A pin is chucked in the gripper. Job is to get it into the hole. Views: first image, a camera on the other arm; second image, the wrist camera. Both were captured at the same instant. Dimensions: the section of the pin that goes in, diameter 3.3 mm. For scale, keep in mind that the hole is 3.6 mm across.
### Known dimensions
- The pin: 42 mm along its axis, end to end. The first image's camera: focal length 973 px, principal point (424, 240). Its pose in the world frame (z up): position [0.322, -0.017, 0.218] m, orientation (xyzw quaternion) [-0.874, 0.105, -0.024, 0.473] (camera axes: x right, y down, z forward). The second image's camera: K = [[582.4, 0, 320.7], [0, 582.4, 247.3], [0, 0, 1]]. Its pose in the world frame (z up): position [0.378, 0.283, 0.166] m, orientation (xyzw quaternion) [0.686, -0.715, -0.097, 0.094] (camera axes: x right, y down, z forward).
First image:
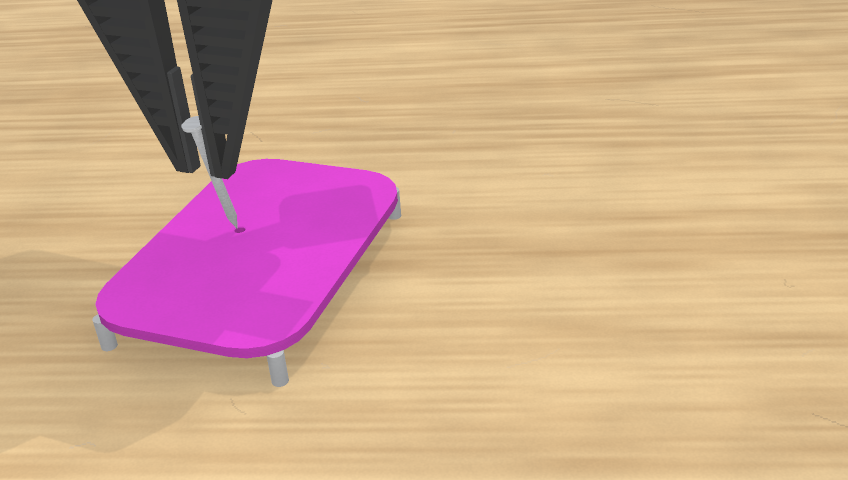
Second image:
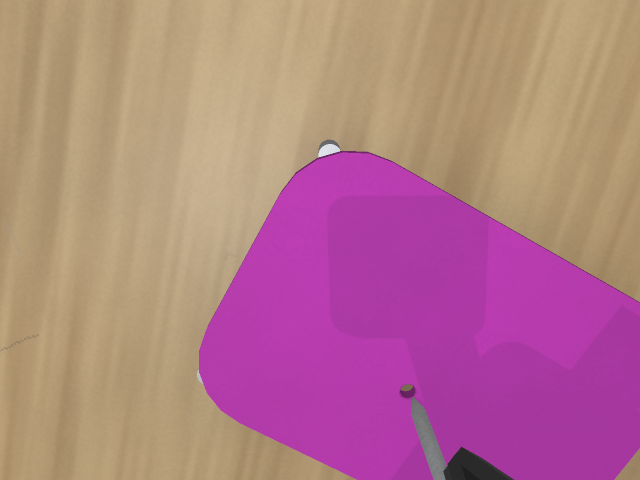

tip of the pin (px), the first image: (236, 227)
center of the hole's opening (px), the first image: (239, 229)
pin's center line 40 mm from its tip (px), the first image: (195, 129)
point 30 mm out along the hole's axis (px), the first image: (224, 150)
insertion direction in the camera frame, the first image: [0.06, 0.83, 0.55]
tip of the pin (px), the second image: (413, 397)
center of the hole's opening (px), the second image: (408, 392)
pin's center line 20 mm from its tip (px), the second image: (436, 463)
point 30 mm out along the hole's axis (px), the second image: (432, 475)
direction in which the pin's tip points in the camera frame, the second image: [-0.09, -0.41, 0.91]
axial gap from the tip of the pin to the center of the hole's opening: 1.3 mm
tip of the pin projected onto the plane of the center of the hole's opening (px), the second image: (412, 394)
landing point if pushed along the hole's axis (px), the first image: (237, 231)

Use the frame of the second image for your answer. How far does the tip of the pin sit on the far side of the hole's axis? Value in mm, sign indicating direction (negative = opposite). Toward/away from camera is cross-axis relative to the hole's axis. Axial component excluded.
1.0

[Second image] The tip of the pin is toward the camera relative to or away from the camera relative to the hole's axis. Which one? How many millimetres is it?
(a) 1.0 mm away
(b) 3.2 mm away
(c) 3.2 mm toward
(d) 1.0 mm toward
a

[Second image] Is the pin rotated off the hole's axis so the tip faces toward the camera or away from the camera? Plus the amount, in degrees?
toward, 10.1°

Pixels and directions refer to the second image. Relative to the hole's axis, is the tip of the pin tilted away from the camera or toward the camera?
toward

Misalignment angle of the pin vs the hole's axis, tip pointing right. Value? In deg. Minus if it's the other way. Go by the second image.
-2.3

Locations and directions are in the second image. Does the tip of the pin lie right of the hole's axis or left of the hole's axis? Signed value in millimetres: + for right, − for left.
0.7

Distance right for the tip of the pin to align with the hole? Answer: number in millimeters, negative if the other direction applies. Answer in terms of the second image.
-0.7

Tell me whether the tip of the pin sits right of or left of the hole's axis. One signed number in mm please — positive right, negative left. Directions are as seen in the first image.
-0.8

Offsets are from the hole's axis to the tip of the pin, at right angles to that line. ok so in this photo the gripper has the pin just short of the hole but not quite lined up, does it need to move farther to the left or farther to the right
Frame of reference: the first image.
farther to the right
